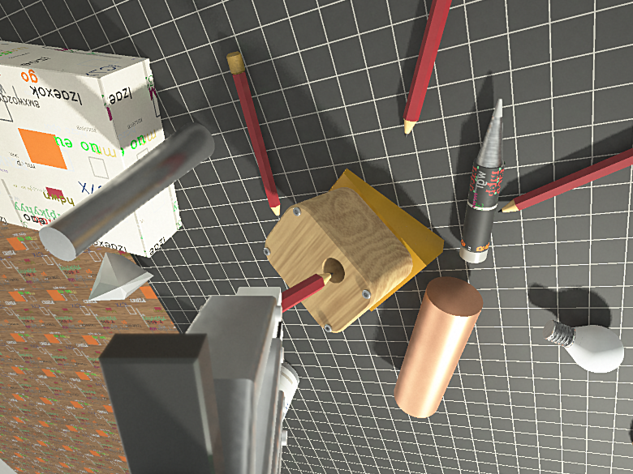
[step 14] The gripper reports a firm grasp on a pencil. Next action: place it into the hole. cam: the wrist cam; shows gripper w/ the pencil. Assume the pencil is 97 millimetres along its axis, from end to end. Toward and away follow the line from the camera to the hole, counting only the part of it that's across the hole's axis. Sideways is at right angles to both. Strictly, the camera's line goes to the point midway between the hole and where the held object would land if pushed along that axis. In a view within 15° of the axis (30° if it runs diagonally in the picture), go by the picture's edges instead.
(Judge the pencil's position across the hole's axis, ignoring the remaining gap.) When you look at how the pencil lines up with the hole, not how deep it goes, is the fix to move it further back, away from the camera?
Yes

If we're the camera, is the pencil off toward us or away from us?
toward us

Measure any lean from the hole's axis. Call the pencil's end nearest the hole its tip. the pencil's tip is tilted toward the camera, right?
yes
